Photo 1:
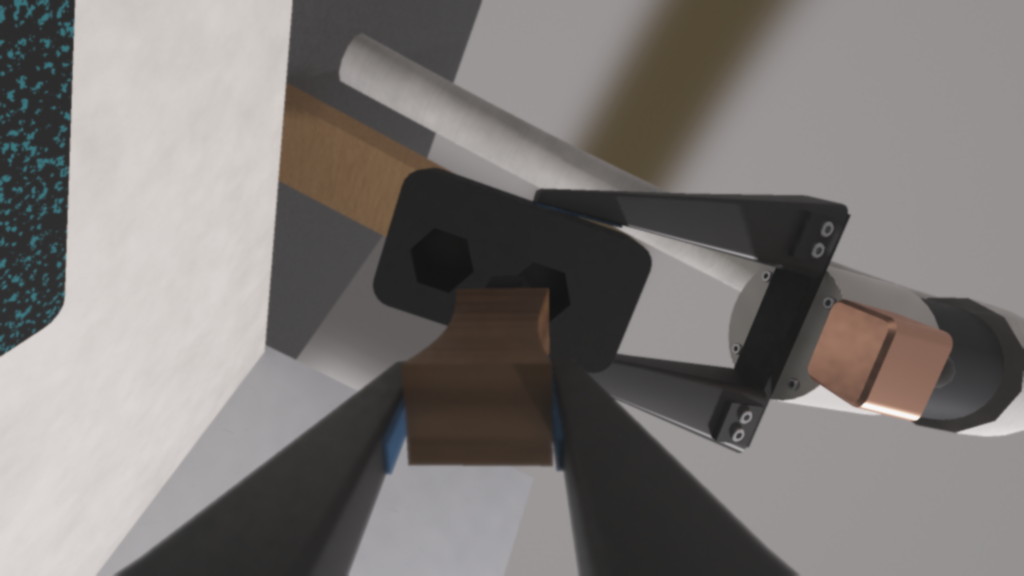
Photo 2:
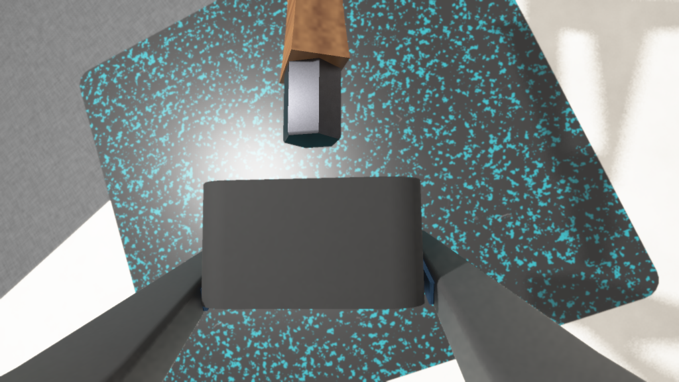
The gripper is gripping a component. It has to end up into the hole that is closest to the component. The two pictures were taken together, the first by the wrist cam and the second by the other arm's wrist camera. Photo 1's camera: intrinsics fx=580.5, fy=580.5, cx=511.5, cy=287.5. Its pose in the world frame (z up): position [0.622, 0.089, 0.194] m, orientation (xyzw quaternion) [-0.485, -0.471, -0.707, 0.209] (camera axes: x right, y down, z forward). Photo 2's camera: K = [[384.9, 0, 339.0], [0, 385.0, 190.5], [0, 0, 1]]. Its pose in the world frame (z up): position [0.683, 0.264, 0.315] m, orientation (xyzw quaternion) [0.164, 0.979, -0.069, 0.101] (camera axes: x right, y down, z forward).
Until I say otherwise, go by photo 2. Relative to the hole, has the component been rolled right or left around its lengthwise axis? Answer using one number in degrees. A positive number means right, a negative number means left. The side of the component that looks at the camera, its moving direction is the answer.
21

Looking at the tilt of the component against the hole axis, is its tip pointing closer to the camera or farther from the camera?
Closer

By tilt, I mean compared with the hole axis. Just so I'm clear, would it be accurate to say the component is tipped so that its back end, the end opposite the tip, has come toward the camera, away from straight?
No

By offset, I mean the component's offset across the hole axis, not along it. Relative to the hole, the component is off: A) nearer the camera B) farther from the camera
B

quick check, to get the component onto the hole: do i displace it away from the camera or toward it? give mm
toward the camera, 10 mm
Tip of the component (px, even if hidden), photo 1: (508, 301)
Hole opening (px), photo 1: (539, 294)
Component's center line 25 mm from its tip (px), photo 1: (502, 324)
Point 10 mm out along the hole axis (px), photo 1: (540, 302)
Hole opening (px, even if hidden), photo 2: (313, 192)
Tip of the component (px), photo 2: (311, 141)
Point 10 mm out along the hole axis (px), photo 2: (312, 154)
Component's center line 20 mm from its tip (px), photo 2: (312, 76)
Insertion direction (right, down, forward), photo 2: [0.02, 1.00, -0.09]
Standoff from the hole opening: 16 mm
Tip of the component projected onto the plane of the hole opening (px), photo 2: (311, 195)
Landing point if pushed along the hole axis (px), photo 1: (509, 289)
